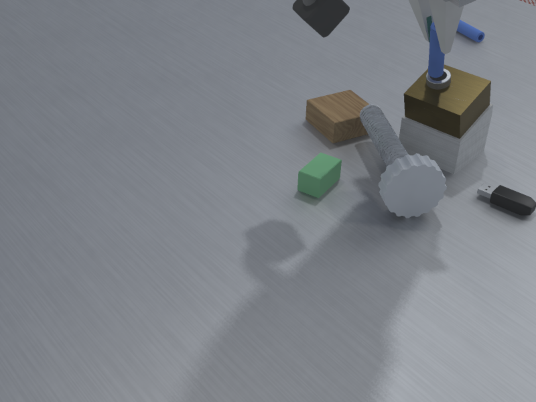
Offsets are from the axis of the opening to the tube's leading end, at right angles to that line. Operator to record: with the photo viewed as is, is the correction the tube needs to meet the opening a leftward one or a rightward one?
Rightward

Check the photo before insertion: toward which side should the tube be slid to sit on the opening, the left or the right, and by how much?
The right, 2.2 mm

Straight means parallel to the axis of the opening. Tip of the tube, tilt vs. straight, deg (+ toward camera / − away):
-6°

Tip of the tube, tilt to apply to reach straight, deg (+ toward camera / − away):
6°

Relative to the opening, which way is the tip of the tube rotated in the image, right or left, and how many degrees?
Left, 3 degrees

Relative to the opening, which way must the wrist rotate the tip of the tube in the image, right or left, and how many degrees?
Right, 3 degrees

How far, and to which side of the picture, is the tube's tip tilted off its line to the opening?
3° to the left

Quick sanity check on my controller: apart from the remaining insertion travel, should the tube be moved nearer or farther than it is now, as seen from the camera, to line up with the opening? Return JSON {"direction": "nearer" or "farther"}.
{"direction": "nearer"}

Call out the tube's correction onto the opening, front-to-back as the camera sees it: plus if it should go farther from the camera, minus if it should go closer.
-3.3 mm
